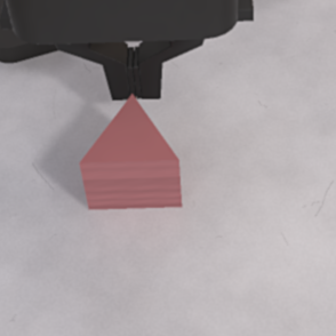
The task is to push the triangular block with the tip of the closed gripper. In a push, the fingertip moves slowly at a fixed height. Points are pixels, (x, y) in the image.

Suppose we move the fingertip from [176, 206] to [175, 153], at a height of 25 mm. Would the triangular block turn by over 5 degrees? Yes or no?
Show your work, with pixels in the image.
In the image, it goes mostly up.
The center of mass is at [133, 162]. Projected to the push's height, it's at [131, 144].
The push's line passes right of the center of mass.
Pushing up, right of the center of mass, turns it counterclockwise.
Answer: Yes
